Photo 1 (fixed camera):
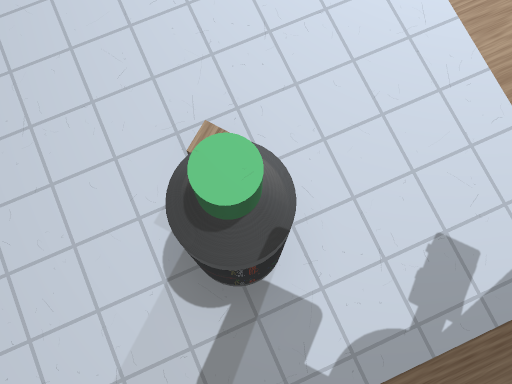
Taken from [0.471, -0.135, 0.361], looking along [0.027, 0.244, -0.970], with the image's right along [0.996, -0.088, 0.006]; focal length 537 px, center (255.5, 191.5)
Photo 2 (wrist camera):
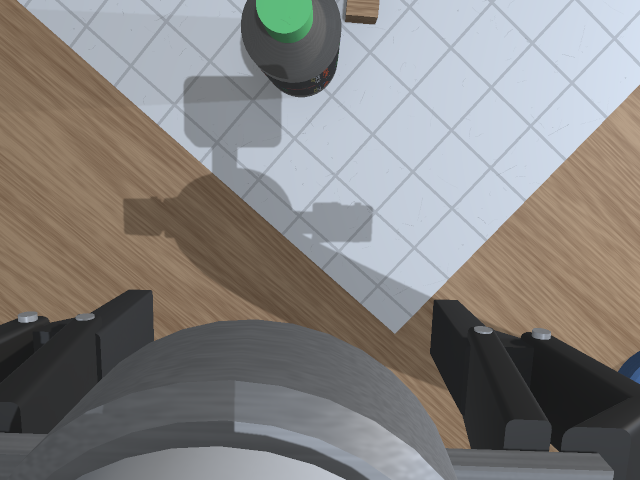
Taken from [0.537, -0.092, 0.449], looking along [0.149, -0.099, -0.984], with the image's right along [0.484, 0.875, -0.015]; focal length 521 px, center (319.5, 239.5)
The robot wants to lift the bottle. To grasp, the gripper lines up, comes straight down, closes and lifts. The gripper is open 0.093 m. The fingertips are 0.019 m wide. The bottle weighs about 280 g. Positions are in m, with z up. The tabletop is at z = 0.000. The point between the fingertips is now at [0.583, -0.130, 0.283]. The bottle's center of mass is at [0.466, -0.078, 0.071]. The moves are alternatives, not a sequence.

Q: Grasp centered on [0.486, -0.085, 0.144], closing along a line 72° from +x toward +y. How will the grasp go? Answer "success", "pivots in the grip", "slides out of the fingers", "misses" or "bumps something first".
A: slides out of the fingers

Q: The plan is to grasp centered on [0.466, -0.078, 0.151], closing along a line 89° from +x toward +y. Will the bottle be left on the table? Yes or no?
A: No

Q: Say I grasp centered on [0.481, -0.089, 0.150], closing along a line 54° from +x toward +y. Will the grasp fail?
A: Yes.

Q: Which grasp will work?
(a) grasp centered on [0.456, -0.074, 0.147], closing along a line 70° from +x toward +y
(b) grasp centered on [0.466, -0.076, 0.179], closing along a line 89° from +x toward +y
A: (a)

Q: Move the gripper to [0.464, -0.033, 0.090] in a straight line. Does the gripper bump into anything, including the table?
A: Yes

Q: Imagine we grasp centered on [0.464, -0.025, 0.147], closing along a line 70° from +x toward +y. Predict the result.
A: A finger hits the bottle on the way in.

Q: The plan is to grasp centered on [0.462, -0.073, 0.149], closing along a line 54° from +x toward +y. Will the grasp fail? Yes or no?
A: No

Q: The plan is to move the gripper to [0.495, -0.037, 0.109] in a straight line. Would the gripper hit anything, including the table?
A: Yes.

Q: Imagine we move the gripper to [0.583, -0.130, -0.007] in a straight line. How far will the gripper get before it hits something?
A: About 0.284 m

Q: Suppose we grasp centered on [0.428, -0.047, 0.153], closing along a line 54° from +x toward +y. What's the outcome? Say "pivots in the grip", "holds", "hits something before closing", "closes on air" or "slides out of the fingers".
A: closes on air
